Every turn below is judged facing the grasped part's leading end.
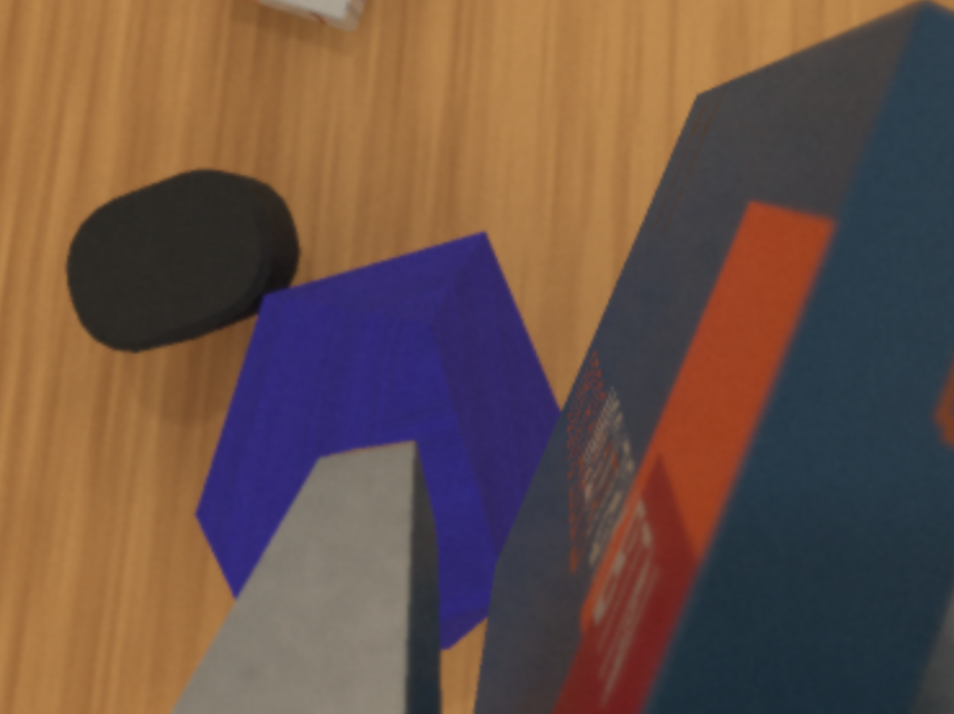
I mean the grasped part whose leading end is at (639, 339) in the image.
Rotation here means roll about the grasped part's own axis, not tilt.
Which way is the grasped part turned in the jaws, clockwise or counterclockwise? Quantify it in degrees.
Counterclockwise, 32°
